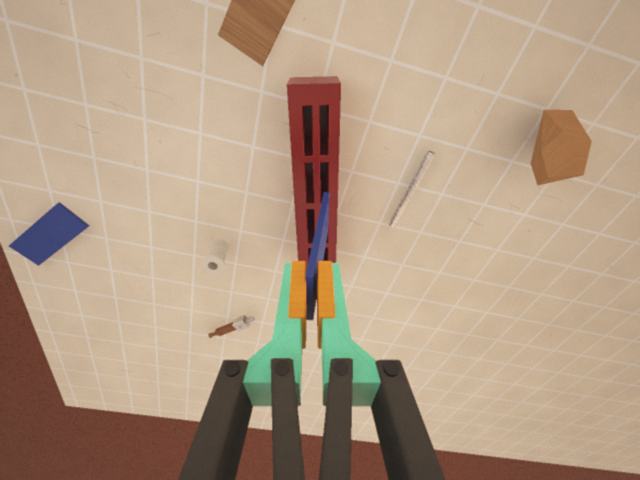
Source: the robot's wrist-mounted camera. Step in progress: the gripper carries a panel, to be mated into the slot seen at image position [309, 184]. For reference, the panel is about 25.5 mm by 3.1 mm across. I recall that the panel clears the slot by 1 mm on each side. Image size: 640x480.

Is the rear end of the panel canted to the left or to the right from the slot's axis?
left

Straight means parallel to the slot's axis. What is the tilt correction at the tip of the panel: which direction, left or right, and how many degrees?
Left, 8°

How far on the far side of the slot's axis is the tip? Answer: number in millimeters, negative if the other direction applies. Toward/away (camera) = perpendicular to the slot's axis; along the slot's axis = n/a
10.7

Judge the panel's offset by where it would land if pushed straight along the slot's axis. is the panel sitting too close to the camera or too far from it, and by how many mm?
too far from the camera, 10.7 mm

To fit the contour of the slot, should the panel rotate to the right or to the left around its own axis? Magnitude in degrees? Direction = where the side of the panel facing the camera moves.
1° left

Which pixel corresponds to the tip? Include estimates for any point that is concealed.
(326, 211)

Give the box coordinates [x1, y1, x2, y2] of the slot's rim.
[304, 162, 314, 203]

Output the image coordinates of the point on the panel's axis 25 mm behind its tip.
(321, 235)

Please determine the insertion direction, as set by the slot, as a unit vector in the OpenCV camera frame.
[0.00, -0.56, 0.83]

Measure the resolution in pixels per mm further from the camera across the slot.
1.5

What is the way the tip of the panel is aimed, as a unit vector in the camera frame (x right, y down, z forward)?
[0.13, -0.57, 0.81]

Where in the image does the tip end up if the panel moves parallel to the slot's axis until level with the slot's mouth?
(325, 199)

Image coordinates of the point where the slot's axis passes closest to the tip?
(309, 195)

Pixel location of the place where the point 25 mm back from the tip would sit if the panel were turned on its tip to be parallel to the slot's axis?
(327, 235)
